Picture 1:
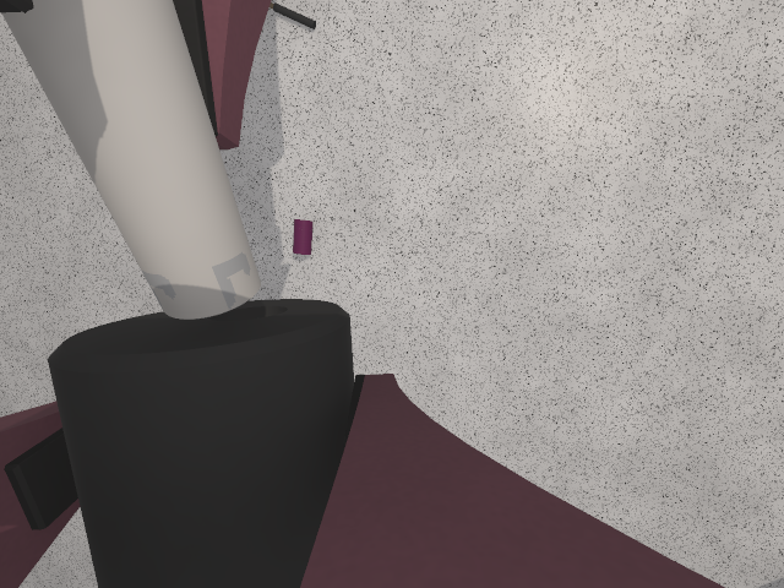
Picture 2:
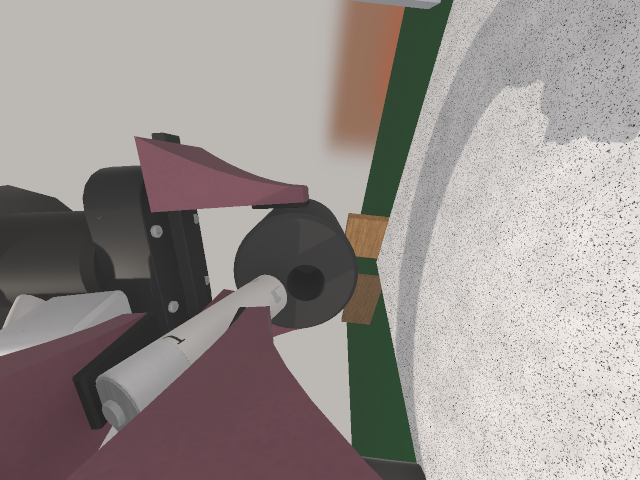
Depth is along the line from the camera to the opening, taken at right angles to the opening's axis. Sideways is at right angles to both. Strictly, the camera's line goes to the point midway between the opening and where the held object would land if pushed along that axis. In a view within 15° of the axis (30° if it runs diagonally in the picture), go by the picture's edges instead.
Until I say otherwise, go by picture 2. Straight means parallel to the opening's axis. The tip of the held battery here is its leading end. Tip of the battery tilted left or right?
Right
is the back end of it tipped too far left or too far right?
left
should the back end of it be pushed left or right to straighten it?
right
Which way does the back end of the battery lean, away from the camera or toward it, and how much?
Away from the camera, 5.8 degrees.
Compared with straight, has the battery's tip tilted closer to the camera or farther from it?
Closer to the camera.
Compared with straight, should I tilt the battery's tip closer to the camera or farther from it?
Farther from the camera.
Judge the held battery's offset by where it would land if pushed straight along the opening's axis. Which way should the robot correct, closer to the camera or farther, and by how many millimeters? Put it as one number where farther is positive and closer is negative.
-3.8 mm
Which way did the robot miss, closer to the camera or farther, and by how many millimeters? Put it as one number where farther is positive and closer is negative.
+3.8 mm
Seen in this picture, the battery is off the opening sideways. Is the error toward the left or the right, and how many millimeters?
Toward the left, 12.2 mm
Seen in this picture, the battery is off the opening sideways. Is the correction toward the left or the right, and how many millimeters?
Toward the right, 12.2 mm
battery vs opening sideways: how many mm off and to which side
12.2 mm, left
